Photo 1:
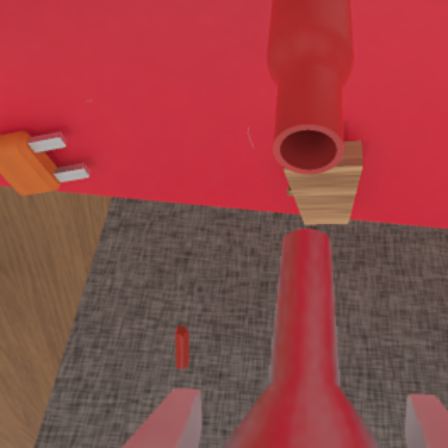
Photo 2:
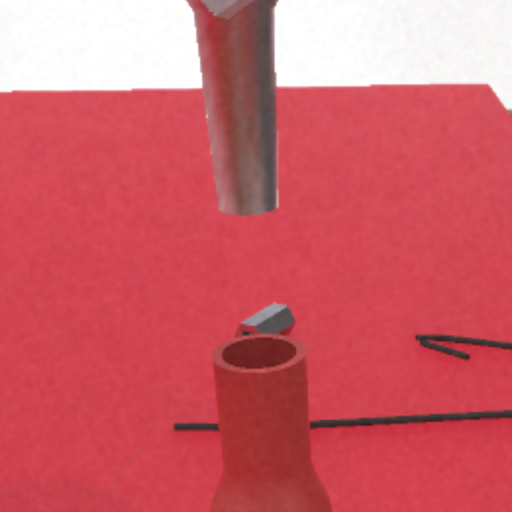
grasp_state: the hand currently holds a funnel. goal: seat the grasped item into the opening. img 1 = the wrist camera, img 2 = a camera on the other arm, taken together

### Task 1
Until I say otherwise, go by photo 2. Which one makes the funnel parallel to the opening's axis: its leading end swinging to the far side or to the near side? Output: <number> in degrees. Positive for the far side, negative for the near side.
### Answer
0
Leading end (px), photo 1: [306, 243]
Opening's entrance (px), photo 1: [308, 150]
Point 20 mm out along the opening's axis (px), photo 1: [307, 216]
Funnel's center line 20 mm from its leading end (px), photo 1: [305, 331]
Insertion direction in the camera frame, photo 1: [0.02, -0.73, 0.69]
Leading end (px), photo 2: [248, 206]
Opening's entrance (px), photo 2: [259, 352]
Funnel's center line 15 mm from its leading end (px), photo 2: [241, 115]
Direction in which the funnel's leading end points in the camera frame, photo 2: [0.01, 0.88, 0.48]
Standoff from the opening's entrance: 27.2 mm
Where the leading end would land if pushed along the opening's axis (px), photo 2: [259, 352]
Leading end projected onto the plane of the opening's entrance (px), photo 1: [308, 150]
